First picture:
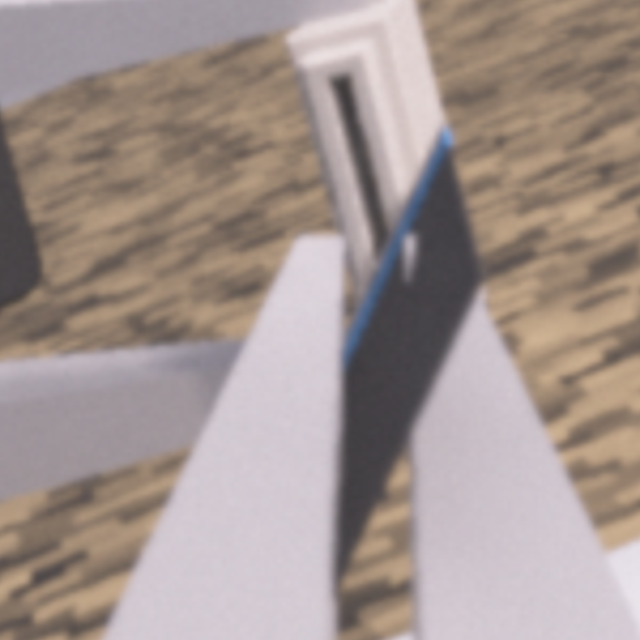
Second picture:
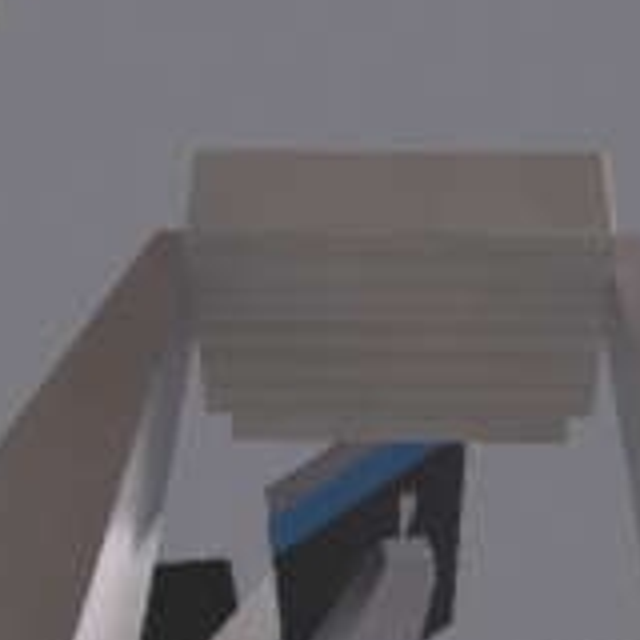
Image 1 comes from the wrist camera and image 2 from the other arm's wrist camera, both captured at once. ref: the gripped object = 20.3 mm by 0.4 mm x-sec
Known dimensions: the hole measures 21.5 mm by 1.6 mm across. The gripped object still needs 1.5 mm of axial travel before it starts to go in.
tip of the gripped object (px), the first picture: (387, 245)
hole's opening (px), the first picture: (373, 215)
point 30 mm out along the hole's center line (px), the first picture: (314, 331)
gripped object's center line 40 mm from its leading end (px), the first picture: (392, 414)
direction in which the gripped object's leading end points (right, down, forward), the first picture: [0.04, -0.25, 0.97]
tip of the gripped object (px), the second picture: (371, 423)
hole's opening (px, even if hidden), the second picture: (398, 418)
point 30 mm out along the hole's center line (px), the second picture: (397, 630)
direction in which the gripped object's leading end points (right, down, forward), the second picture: [-0.01, -0.63, -0.78]
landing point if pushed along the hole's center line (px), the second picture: (371, 410)
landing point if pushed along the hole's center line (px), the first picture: (389, 240)
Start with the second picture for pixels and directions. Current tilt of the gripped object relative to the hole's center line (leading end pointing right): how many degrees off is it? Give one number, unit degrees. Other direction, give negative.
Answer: 0
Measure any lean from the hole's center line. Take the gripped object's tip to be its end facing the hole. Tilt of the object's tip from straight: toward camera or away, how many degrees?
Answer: Toward, 7°
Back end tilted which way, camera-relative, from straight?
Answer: Away from the camera.
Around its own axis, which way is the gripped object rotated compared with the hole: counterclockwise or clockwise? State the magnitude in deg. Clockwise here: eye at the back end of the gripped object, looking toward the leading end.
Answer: clockwise, 38 degrees
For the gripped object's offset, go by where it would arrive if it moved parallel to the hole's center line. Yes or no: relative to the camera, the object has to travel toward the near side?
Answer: Yes
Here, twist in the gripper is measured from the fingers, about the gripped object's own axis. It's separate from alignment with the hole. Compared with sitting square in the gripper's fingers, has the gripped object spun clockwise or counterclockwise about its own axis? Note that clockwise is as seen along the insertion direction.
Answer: clockwise
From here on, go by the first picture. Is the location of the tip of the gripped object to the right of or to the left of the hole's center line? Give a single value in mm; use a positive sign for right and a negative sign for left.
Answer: 1
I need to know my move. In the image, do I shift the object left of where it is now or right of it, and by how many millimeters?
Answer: Left of it, 1 mm
